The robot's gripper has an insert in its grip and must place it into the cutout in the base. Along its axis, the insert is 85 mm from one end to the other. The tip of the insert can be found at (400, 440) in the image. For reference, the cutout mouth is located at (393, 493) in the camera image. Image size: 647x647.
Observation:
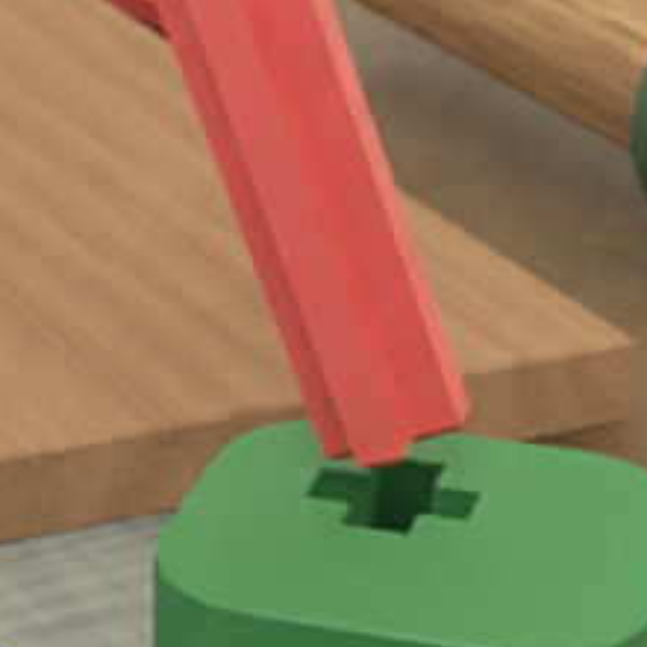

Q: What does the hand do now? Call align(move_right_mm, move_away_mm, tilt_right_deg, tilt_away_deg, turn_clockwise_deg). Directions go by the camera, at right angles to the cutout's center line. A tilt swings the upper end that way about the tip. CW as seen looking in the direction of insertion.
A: align(-0.3, -1.6, 22, -4, 1)
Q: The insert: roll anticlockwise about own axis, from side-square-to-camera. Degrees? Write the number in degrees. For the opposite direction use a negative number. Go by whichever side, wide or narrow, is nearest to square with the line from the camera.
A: -20
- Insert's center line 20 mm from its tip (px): (317, 209)
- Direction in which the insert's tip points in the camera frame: [0.36, 0.84, 0.40]
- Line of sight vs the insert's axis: 71°
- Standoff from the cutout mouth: 3.9 mm
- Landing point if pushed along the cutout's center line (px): (397, 484)
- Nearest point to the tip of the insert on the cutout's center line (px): (396, 448)
